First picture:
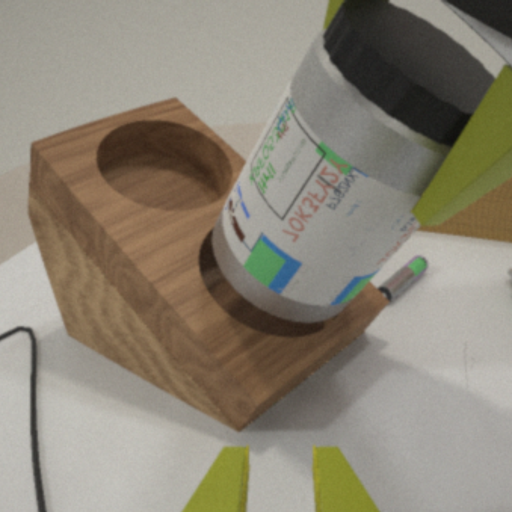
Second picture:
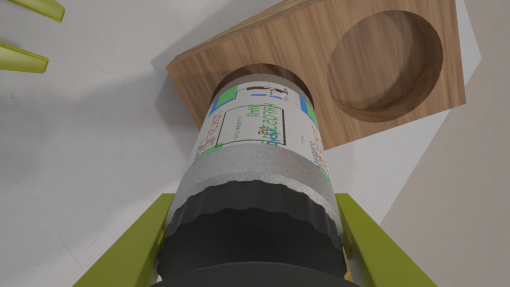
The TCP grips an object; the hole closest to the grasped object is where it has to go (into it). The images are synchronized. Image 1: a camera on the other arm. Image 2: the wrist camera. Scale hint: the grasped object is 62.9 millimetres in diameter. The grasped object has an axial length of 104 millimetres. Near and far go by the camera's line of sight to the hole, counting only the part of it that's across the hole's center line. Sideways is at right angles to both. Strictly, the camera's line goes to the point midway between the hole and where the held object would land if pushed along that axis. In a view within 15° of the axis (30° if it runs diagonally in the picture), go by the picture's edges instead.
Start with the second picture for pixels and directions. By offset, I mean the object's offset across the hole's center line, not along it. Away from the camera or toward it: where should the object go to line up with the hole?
Toward it

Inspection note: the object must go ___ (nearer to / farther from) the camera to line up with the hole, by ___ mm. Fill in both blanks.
Nearer to, 1.4 mm

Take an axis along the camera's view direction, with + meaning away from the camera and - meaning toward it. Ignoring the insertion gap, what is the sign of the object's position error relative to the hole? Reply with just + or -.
+

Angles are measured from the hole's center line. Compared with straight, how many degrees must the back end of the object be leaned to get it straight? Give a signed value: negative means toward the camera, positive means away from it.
-3°

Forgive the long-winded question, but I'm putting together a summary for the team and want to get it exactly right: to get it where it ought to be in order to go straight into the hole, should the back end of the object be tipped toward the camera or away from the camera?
Toward

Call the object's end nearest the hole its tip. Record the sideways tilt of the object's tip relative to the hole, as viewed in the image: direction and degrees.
Right, 2°

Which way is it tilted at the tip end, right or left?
right

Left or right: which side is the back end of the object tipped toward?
Left
